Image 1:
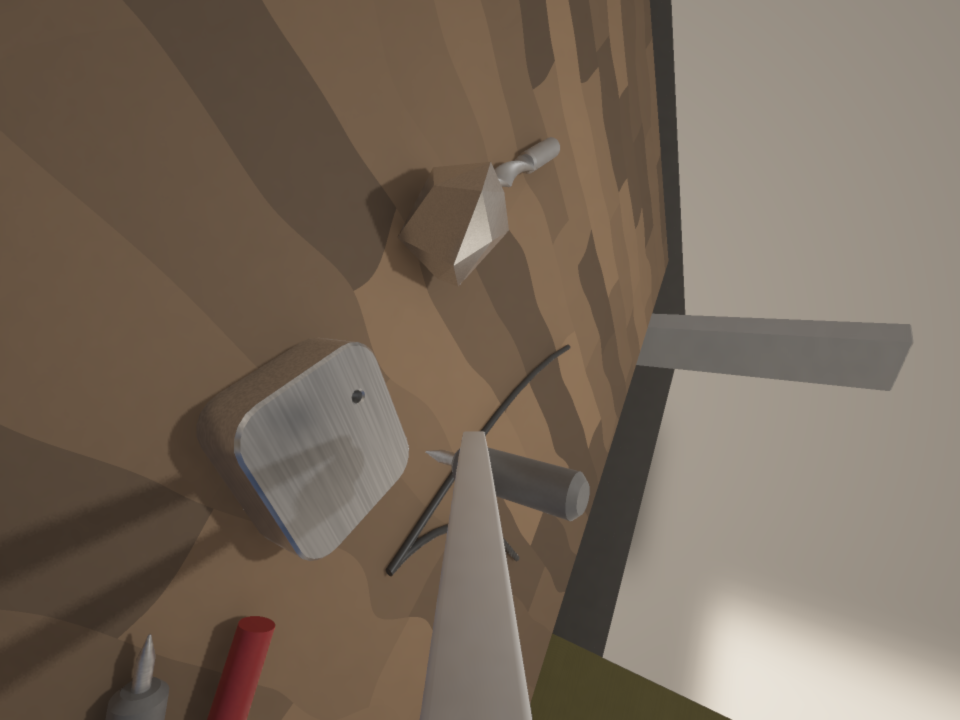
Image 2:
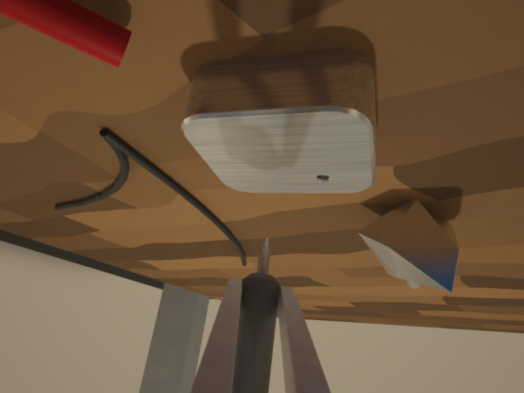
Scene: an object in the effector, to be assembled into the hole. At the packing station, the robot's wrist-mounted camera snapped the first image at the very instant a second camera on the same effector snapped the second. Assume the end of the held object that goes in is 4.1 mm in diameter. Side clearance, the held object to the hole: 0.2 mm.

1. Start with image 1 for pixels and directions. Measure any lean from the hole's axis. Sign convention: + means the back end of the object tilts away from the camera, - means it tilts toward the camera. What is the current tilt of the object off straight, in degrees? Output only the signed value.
-2
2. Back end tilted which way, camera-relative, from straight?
Toward the camera.
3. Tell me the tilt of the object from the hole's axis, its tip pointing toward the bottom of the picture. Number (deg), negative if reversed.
-1
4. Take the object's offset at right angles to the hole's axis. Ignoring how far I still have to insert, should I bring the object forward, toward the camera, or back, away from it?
I should bring it forward.
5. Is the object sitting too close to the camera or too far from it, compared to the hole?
Too far
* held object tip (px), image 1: (426, 451)
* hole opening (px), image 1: (358, 397)
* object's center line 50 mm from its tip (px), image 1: (575, 496)
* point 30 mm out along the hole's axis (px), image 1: (430, 412)
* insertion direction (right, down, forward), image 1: [-0.83, -0.10, 0.54]
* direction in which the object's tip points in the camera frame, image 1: [-0.81, -0.10, 0.57]
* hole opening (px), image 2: (322, 178)
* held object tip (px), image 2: (267, 237)
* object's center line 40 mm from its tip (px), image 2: (250, 363)
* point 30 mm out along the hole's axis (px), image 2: (315, 262)
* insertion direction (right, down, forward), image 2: [0.13, -0.91, 0.39]
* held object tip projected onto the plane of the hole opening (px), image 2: (274, 179)
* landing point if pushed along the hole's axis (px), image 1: (376, 437)
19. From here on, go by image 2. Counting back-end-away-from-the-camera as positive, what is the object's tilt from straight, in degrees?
-2 degrees
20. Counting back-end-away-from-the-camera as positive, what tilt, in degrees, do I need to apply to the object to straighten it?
2 degrees
